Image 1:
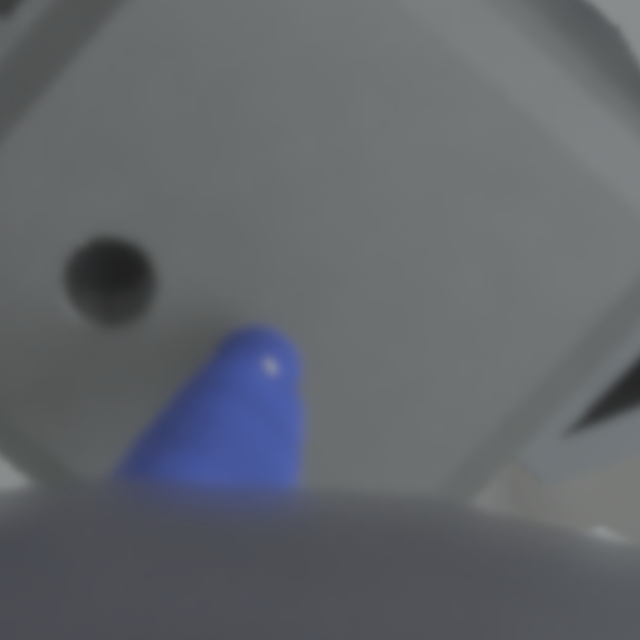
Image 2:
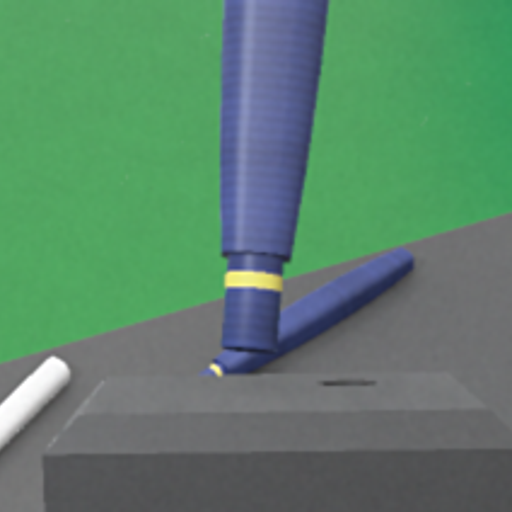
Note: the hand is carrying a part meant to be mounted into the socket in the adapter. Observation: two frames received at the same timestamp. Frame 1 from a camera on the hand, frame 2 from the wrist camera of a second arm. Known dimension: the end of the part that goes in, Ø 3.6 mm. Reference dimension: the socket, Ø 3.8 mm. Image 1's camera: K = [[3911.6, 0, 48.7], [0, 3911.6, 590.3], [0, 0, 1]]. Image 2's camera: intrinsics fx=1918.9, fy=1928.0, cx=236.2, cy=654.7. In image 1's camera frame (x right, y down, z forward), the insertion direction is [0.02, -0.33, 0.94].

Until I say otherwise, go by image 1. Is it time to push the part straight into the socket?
No. Tilt the part's tail end 10 deg to the right and 3 deg toward the viewer, pivoting on its tip. Move the part 0.0059 m to the left and 0.0031 m toward the viewer. Then guide it straight in.
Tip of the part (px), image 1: [257, 366]
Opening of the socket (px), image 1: [108, 283]
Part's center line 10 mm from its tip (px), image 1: [218, 452]
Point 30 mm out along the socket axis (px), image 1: [101, 511]
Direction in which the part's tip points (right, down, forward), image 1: [0.20, -0.38, 0.90]
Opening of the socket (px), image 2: [347, 383]
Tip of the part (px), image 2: [248, 350]
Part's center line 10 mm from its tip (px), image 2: [261, 191]
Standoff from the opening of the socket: 0.0023 m
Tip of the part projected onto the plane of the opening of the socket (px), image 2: [249, 387]
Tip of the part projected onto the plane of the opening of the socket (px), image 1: [255, 350]
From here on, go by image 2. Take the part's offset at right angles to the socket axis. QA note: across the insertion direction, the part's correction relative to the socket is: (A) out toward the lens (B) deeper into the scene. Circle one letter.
B
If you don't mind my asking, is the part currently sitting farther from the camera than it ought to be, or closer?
closer
